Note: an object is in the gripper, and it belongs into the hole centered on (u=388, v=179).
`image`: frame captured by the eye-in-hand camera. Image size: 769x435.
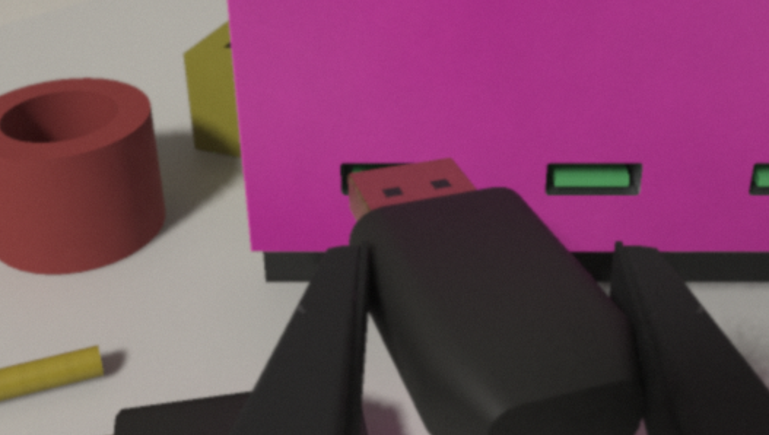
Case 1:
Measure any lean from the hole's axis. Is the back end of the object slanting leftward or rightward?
It slants rightward.
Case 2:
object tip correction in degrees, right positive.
18.5
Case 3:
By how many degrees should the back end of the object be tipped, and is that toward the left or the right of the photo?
18.5°, toward the left.
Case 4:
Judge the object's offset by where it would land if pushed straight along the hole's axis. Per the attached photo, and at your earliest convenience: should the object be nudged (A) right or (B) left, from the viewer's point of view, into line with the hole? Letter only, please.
B
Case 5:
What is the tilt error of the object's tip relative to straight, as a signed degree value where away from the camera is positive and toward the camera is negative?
+3.8°
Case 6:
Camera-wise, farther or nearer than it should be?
Nearer
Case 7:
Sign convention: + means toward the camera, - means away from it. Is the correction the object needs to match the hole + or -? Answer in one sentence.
The correction is -.
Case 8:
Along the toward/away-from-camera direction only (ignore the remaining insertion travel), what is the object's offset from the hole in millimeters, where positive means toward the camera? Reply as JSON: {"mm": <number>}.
{"mm": 9.8}
